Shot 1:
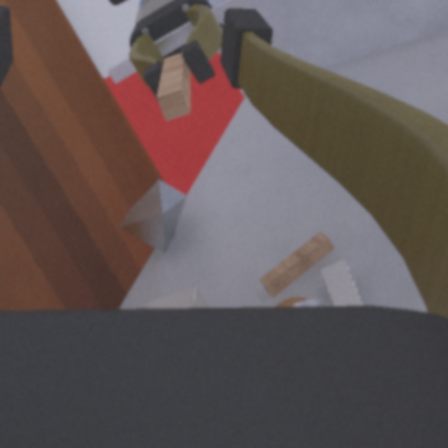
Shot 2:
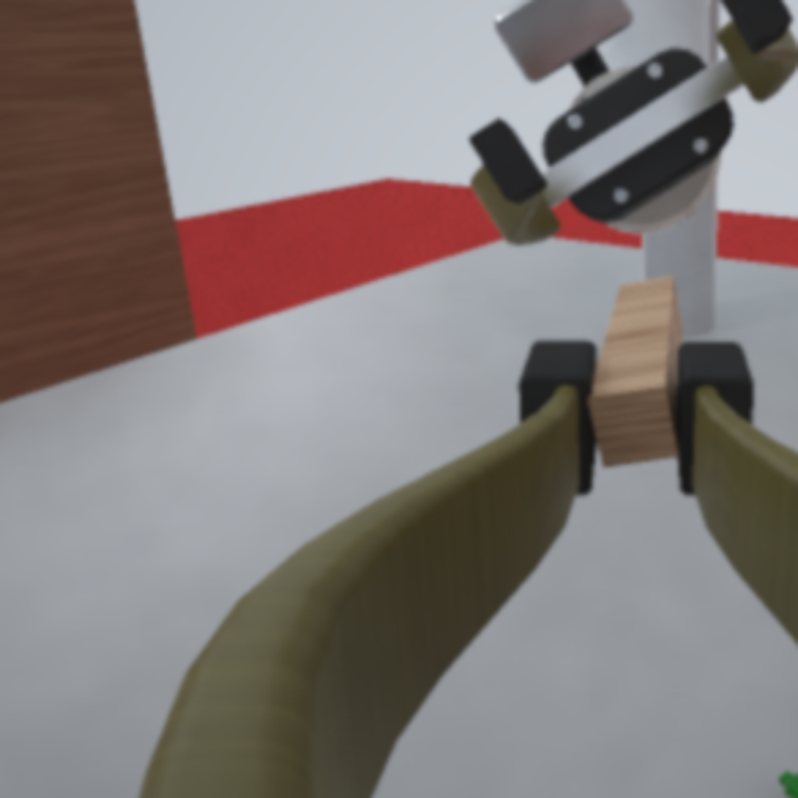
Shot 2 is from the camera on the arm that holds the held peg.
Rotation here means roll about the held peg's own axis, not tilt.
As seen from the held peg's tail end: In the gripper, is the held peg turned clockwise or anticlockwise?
Anticlockwise

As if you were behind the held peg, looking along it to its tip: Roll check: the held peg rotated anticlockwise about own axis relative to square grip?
Yes

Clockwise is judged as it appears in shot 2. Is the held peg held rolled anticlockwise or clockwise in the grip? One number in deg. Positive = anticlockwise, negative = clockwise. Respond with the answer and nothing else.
+11.0

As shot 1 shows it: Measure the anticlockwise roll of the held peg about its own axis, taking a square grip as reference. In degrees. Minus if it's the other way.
-11.0
